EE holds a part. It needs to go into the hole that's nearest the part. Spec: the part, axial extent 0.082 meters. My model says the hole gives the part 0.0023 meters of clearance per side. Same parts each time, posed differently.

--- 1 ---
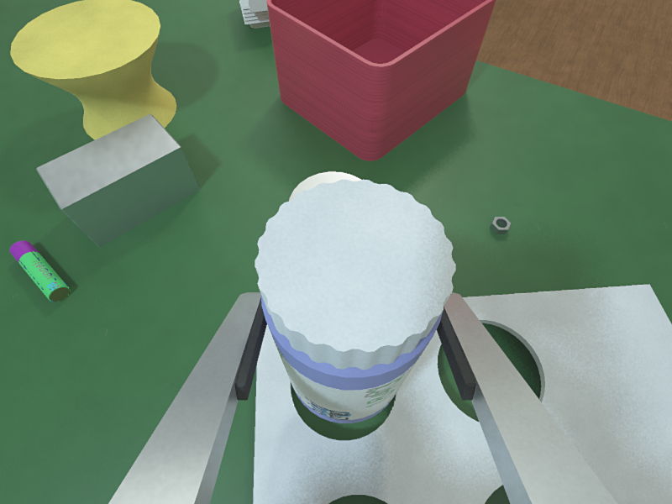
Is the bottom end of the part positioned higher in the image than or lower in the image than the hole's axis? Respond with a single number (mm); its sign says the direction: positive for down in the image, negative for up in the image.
-1
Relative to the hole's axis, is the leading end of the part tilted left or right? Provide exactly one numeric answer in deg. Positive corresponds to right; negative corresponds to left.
0
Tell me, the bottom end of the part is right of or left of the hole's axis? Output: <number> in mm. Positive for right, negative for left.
0
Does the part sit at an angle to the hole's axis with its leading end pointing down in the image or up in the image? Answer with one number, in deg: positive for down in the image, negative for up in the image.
1
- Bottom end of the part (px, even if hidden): [345, 363]
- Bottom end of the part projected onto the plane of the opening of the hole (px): [343, 379]

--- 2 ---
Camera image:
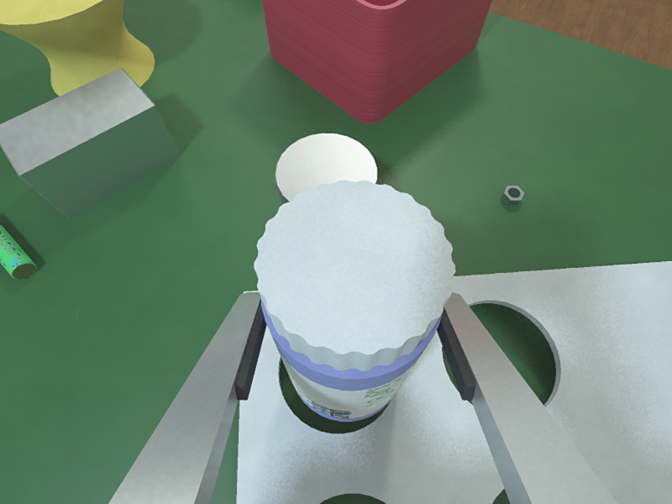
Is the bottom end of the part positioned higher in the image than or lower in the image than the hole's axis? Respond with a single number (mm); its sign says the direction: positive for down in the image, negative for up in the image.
-1
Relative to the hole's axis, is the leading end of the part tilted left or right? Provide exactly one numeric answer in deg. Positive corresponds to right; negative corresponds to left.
0
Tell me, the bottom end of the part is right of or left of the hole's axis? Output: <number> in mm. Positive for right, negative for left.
3
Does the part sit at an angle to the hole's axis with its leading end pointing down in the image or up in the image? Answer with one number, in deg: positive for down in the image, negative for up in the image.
4
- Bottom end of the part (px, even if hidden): [345, 362]
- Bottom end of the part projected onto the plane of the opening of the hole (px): [345, 365]
